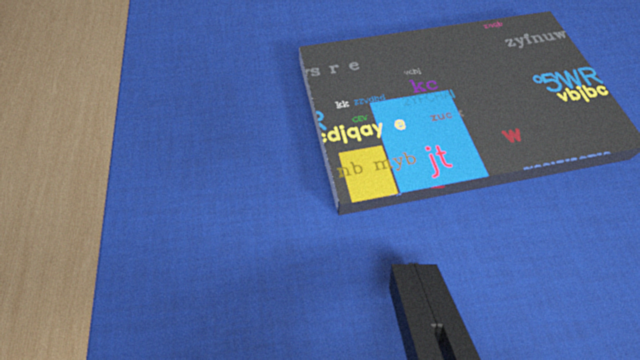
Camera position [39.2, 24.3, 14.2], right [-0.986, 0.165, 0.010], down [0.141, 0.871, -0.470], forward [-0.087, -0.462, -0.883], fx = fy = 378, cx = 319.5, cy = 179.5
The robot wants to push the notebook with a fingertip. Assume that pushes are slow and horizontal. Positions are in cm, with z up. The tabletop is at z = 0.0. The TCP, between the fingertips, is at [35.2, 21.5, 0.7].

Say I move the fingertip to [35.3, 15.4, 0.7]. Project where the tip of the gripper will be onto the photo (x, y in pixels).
[370, 134]

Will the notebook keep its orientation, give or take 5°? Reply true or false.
false
